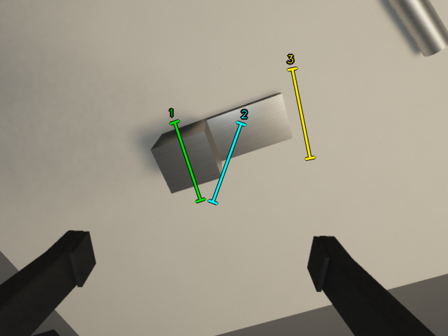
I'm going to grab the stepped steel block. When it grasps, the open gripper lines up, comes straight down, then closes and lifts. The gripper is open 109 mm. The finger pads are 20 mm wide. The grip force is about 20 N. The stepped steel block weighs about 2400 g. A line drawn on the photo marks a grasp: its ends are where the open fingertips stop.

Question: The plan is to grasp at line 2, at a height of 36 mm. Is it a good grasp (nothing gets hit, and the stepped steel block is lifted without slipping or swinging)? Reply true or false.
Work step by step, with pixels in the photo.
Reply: Open fingertips: (212, 202) and (241, 123)
Way in: clear.
The fingers overlap it by 30 mm from their tips.
They meet a corner or a slope.
That's too steep for friction to hold.
Answer: false
